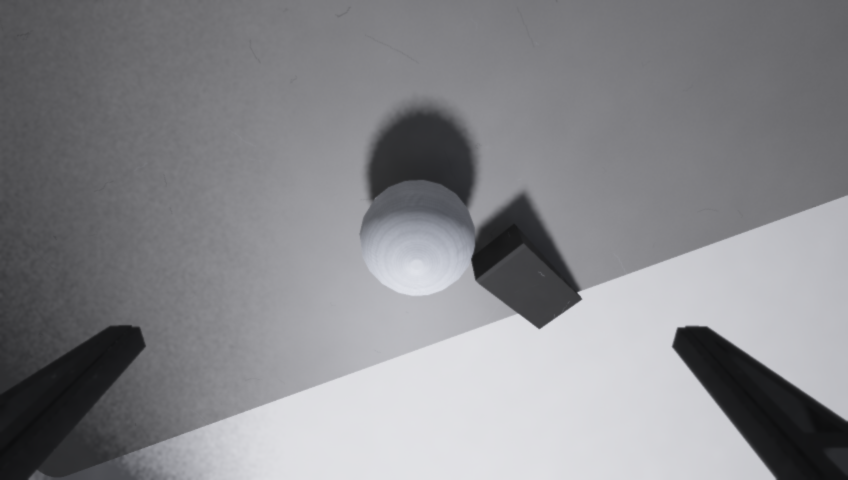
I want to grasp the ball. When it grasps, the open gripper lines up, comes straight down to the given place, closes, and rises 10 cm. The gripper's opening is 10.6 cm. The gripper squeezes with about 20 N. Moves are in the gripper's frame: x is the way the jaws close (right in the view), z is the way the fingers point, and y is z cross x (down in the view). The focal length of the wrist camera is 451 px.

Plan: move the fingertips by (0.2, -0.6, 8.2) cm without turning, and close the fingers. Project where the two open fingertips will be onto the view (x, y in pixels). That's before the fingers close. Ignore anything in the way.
(273, 182) and (568, 182)

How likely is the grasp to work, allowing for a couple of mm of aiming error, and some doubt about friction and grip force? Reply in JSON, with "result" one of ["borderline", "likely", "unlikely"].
{"result": "unlikely"}

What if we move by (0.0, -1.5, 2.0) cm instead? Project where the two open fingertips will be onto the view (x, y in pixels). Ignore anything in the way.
(176, 230) and (644, 230)

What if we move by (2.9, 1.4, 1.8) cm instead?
(314, 339) and (739, 339)
